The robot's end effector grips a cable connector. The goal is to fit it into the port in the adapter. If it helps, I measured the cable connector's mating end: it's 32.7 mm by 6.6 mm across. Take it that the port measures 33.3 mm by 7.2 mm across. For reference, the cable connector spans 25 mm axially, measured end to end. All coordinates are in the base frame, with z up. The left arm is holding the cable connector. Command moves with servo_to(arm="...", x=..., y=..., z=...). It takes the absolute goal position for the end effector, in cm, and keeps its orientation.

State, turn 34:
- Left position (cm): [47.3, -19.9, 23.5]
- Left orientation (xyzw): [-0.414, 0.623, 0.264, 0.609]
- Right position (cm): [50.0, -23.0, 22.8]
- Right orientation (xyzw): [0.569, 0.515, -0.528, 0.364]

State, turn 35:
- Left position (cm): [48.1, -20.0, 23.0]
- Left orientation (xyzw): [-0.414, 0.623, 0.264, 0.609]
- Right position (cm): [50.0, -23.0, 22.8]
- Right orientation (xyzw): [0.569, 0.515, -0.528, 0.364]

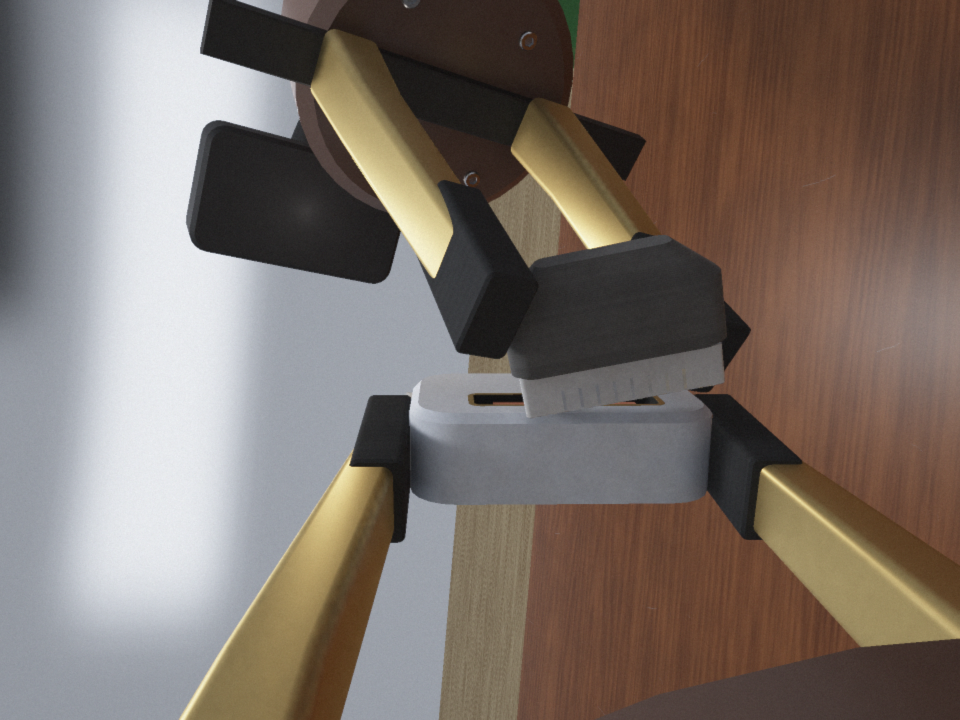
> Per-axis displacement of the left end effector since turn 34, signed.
[0.8, -0.1, -0.5]
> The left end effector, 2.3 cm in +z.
servo_to(arm="left", x=48.1, y=-20.0, z=25.3)
